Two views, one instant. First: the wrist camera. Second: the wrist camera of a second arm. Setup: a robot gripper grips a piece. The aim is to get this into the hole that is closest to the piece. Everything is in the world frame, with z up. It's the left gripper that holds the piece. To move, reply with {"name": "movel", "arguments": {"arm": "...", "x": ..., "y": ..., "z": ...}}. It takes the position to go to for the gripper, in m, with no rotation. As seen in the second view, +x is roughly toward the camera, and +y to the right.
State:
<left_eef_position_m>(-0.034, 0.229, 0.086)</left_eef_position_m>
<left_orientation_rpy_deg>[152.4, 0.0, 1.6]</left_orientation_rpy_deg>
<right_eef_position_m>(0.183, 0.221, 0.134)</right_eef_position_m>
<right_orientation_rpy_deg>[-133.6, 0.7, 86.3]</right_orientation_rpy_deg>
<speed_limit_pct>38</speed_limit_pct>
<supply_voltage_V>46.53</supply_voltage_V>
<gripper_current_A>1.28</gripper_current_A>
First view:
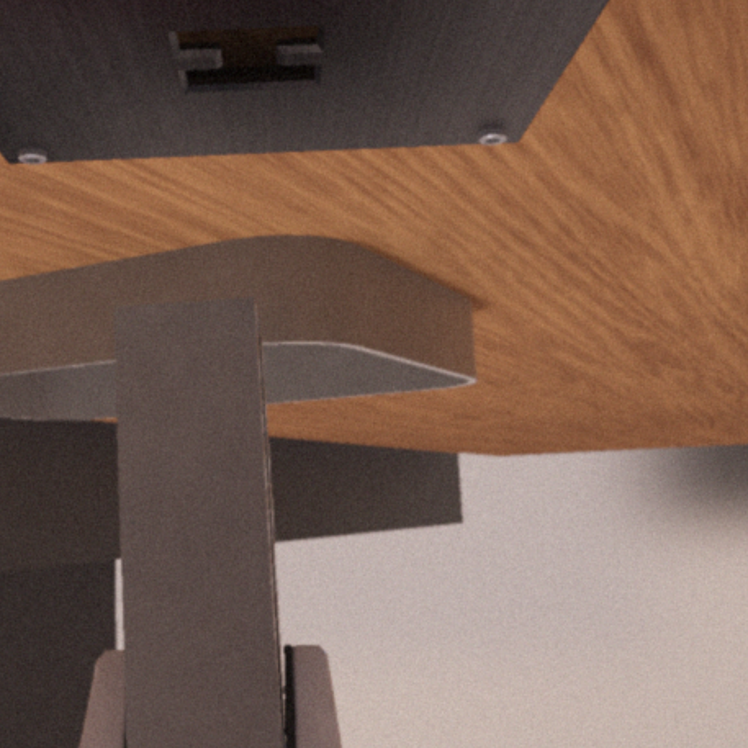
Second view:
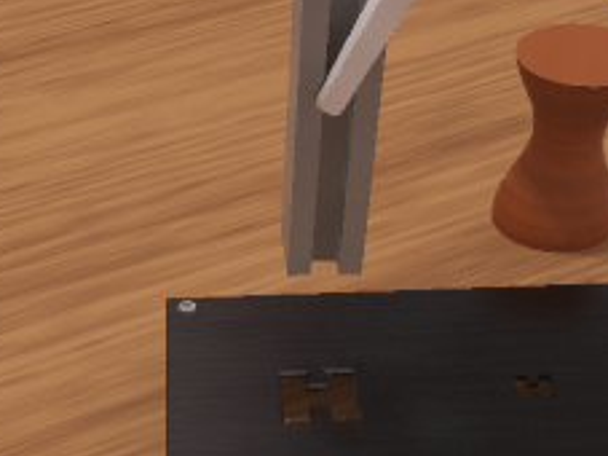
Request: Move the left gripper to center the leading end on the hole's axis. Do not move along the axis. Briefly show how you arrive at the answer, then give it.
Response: Now at (-0.034, 0.229, 0.086)
Move by (0.008, 0.000, 0.000)
x: -0.034 + 0.008 = -0.026
y: 0.229 + 0.000 = 0.229
z: 0.086 + 0.000 = 0.086
Final answer: {"name": "movel", "arguments": {"arm": "left", "x": -0.026, "y": 0.229, "z": 0.086}}
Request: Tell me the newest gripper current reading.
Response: 1.28 A
